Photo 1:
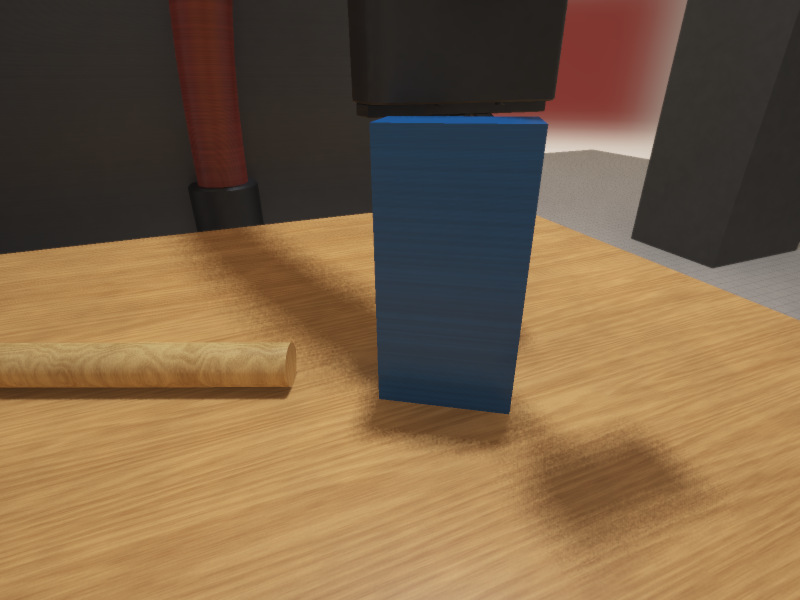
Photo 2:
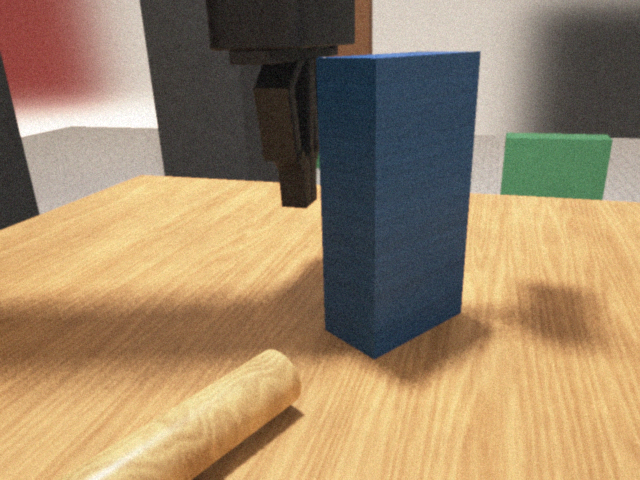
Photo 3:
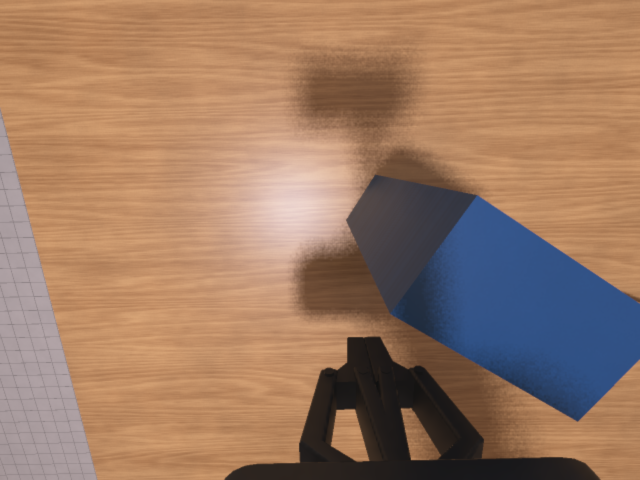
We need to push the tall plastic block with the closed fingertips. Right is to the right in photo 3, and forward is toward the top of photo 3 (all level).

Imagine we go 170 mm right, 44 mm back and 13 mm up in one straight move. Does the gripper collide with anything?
No.
